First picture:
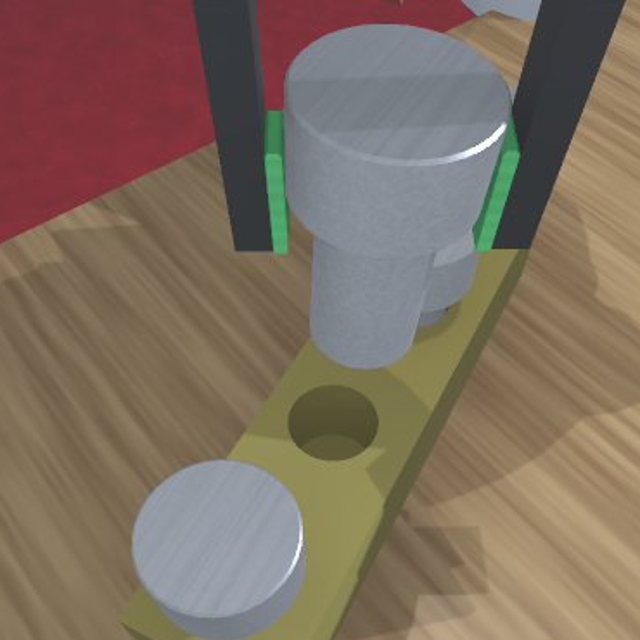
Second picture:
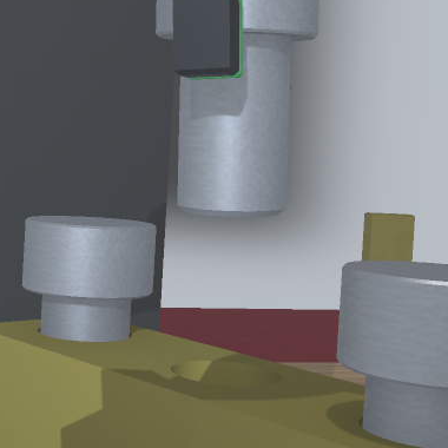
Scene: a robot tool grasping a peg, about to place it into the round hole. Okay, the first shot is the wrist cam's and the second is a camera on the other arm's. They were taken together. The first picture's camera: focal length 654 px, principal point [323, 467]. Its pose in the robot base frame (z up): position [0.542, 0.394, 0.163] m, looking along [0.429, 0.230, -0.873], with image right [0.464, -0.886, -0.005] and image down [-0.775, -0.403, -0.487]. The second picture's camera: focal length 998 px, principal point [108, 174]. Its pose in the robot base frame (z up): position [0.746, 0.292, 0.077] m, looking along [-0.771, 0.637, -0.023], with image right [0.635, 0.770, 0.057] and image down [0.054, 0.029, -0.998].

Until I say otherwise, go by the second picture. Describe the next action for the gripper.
Swing the peg's back end 3° away from the viewer, pivoting on its tip. Shift the peg 0.8 mm to the right and 5.2 mm away from the viewer. Then push it straight in.
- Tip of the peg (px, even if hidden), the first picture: [361, 330]
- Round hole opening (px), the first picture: [333, 421]
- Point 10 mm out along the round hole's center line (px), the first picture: [333, 396]
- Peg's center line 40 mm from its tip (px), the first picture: [390, 139]
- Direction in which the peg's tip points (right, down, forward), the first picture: [-0.05, 0.47, 0.88]
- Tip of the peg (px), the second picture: [231, 211]
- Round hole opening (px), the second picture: [226, 372]
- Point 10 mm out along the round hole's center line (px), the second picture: [229, 320]
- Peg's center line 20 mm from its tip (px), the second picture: [234, 103]
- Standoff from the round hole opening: 30.9 mm
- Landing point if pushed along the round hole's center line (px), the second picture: [221, 378]
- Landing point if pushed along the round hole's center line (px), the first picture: [355, 419]
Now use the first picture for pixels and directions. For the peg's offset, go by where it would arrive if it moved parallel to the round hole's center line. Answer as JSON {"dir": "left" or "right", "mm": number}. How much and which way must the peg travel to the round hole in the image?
{"dir": "left", "mm": 5.2}
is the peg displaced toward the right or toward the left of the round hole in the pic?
toward the right
